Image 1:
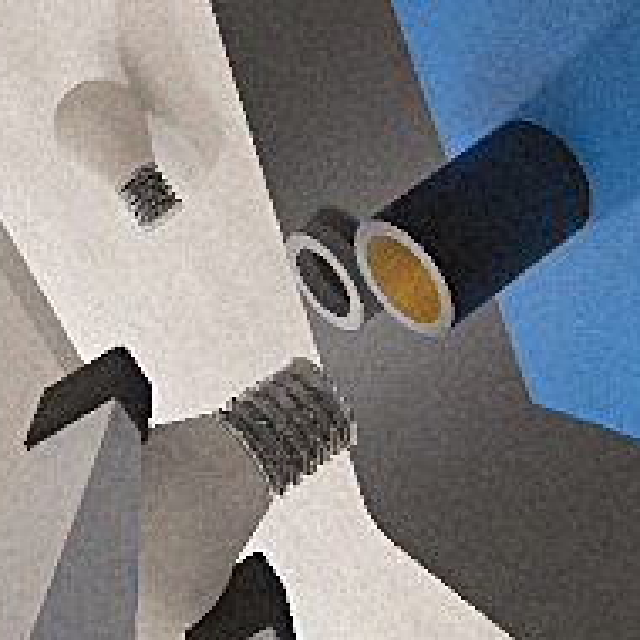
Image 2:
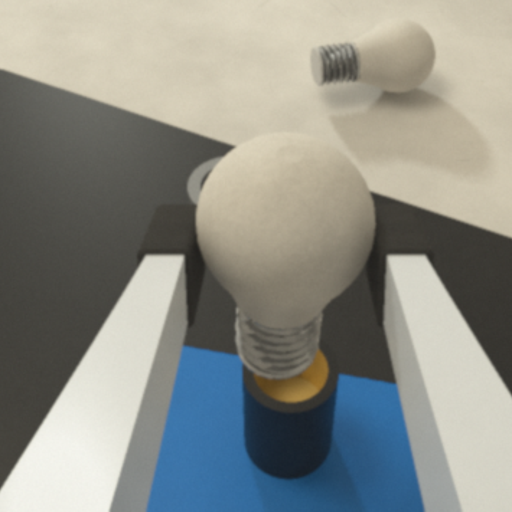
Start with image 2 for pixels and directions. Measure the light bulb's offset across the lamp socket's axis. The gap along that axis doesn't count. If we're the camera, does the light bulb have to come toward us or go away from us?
away from us
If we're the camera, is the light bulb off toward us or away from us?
toward us
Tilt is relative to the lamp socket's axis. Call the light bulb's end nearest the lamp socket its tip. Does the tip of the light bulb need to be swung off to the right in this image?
Yes.
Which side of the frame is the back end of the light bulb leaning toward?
Right
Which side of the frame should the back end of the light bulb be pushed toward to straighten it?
Left
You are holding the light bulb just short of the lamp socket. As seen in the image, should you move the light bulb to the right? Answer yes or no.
Yes
